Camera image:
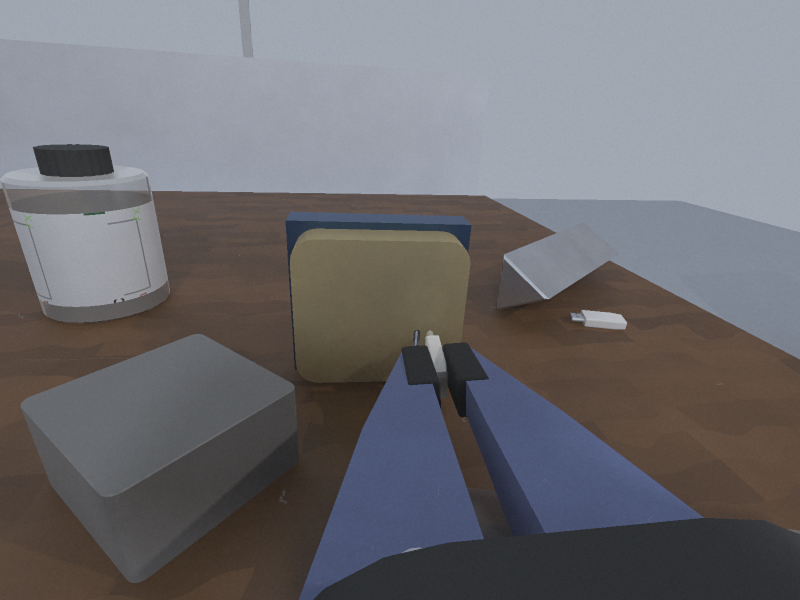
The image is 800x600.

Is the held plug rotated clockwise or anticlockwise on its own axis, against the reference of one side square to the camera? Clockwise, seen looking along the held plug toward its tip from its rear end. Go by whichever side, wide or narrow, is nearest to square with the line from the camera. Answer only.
clockwise

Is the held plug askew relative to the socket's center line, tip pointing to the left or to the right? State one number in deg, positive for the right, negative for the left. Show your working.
Tip at (429, 339)
20 mm back along its center line: (436, 368)
If it were straight, that would be at (438, 366)
The difference has a component of 2.5 px to the left
At about 2.77 px/mm, that's 2.5 / 2.77 = 0.9 mm
Its rear end leans asin(0.9 / 20) = 3° that way, so its tip points to the right
So: 3

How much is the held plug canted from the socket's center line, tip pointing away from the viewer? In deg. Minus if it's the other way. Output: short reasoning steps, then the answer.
If it were straight, the held plug would be seen about 31° from end-on
It's seen about 34° from end-on
Its rear end leans 34 - 31 = 3° away from the viewer, so its tip points toward the viewer
So: -3
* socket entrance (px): (416, 339)
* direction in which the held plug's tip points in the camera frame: [-0.08, -0.47, 0.88]
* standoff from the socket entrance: 2.4 mm
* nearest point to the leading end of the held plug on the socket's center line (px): (417, 342)
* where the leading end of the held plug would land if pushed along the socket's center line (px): (428, 336)
